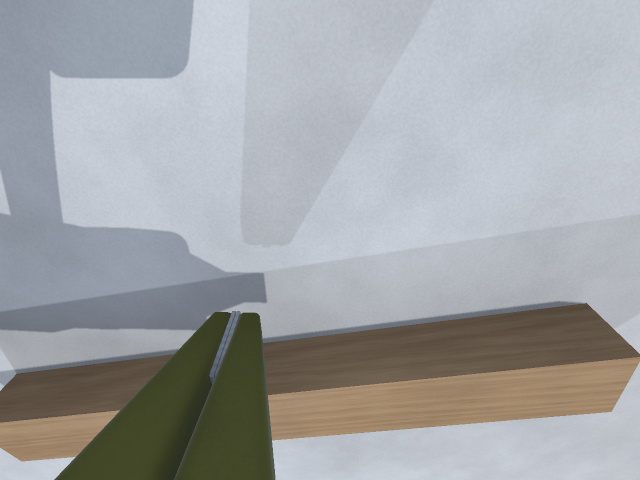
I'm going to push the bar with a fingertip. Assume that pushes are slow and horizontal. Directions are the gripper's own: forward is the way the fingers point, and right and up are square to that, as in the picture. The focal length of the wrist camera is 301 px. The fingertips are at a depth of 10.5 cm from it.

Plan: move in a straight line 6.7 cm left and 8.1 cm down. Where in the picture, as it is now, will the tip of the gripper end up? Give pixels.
(123, 434)

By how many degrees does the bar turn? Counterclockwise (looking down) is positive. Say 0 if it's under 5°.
16

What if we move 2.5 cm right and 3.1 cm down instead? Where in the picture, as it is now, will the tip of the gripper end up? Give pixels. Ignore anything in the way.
(310, 377)
